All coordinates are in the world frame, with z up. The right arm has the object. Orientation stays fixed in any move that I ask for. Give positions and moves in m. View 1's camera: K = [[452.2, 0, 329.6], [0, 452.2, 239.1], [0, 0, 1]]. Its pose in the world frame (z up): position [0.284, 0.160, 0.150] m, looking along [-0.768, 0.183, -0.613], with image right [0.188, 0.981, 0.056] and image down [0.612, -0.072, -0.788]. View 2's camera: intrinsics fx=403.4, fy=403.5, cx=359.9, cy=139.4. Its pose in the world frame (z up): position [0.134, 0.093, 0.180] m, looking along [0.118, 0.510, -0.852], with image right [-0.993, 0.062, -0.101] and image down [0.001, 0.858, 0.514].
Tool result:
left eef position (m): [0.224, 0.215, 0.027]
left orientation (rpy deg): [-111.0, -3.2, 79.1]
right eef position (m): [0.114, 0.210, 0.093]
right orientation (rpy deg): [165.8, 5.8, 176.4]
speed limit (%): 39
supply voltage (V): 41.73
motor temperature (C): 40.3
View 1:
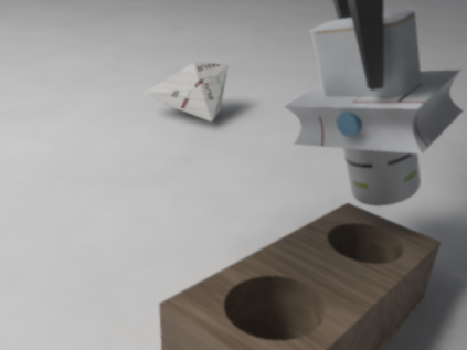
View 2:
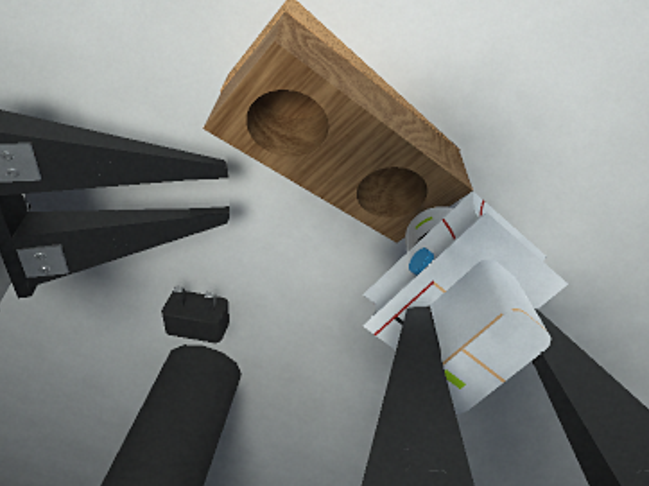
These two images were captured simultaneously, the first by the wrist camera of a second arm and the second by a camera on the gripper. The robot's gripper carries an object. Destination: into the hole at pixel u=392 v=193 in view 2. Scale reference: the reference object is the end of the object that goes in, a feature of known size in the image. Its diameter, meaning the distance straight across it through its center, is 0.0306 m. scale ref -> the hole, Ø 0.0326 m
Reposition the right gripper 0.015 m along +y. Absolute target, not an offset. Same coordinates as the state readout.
[0.114, 0.225, 0.093]
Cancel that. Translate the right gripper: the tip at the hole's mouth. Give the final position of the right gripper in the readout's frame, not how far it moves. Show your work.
Now at [0.114, 0.210, 0.093]
Move by [0.021, -0.014, -0.013]
x: 0.114 + 0.021 = 0.135
y: 0.210 - 0.014 = 0.196
z: 0.093 - 0.013 = 0.080
Final answer: [0.135, 0.196, 0.080]
